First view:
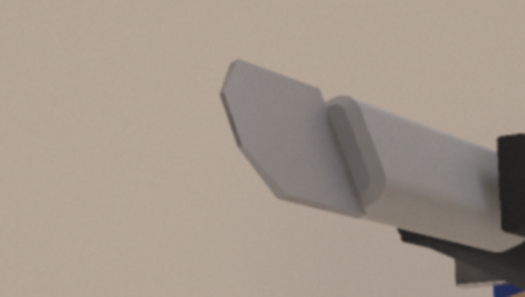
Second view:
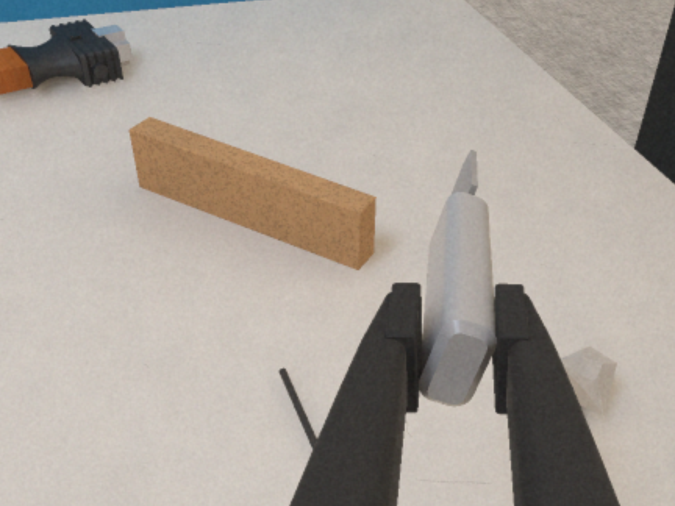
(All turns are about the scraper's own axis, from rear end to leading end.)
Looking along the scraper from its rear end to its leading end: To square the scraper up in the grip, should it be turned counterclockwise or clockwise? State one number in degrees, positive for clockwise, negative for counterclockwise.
-19.7

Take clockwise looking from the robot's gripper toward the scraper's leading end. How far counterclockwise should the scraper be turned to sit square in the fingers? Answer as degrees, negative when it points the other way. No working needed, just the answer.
19.7

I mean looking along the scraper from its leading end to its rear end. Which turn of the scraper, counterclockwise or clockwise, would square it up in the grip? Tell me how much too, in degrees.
Clockwise, 19.7°

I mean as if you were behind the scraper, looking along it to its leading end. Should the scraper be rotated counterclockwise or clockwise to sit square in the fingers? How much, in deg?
Counterclockwise, 19.7°
